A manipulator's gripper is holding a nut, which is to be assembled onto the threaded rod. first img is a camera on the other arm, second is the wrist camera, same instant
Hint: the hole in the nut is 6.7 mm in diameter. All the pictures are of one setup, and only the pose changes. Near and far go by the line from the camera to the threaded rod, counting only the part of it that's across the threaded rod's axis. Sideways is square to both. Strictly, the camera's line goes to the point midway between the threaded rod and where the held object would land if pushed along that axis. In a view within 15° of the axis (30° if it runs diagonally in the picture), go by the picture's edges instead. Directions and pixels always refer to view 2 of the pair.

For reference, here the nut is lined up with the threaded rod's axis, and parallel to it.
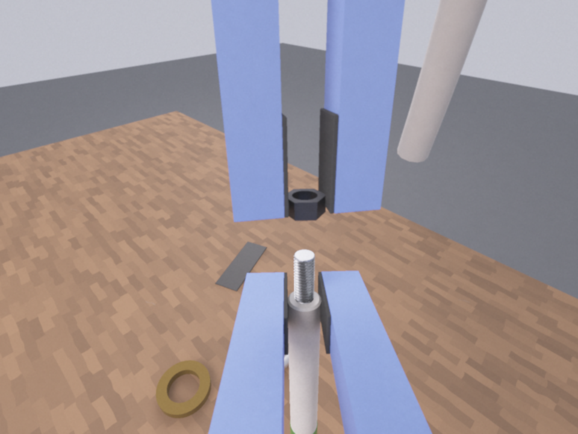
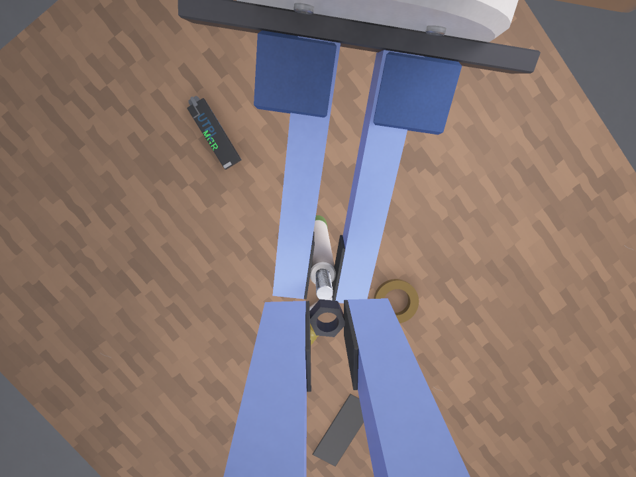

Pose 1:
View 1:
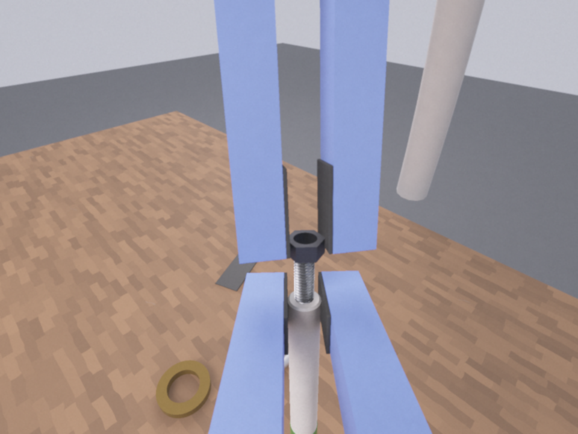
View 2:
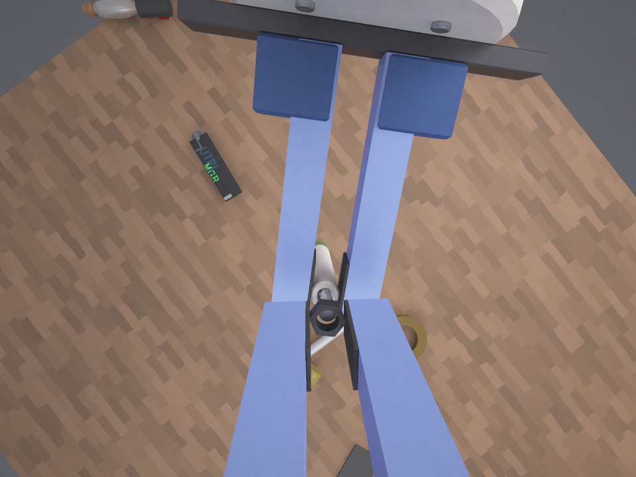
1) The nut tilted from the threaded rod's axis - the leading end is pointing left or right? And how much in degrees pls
0°

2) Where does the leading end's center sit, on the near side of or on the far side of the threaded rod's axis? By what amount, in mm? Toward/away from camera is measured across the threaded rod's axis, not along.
0.2 mm to the far side

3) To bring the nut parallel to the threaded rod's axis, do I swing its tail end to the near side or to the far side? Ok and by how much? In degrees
0°

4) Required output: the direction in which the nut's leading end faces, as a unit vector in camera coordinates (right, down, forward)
[-0.03, -0.19, 0.98]

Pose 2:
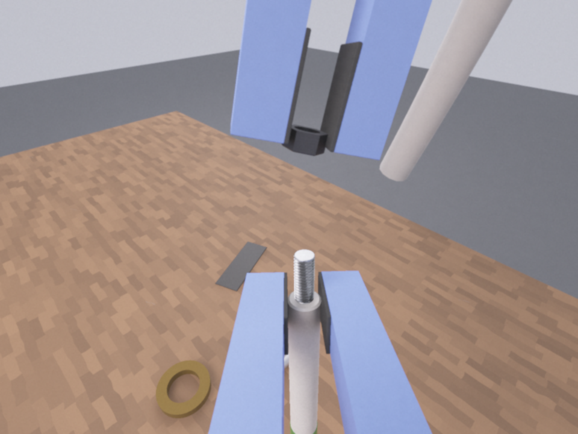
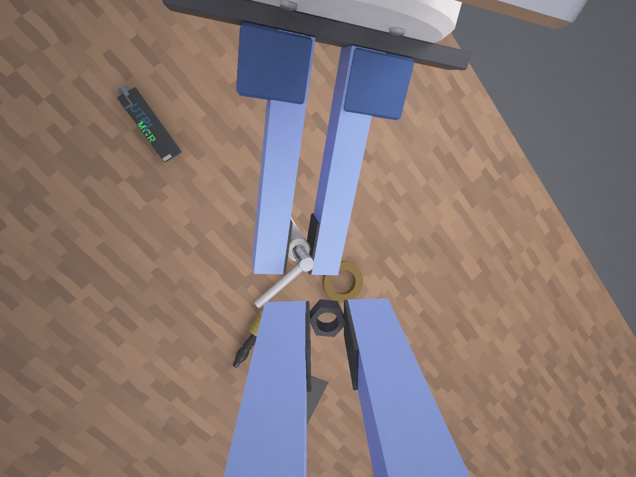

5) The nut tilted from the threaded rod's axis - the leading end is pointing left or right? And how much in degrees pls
11° right

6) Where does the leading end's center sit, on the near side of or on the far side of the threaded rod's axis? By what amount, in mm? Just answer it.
3.5 mm to the far side

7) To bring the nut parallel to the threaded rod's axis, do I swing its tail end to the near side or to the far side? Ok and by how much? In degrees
6° to the far side

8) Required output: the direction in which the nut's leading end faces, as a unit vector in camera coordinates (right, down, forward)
[-0.03, -0.32, 0.95]
